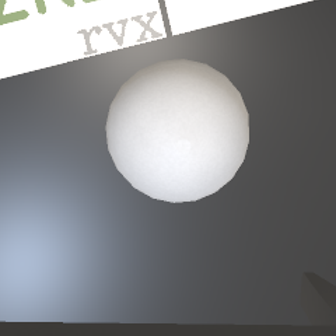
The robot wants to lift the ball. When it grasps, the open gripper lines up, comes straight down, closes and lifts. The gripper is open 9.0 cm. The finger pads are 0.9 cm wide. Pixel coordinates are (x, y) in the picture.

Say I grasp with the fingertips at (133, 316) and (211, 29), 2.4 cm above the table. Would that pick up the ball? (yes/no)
yes
